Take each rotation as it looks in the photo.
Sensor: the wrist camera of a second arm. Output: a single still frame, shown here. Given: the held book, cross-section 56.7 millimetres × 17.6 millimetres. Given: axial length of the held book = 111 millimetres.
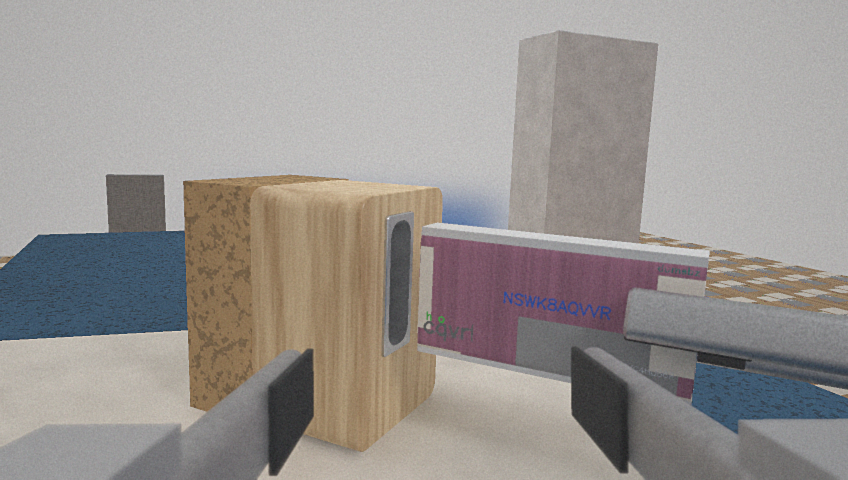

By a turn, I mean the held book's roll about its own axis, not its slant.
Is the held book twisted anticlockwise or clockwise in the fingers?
Anticlockwise
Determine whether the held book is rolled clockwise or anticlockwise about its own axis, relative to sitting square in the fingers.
Anticlockwise
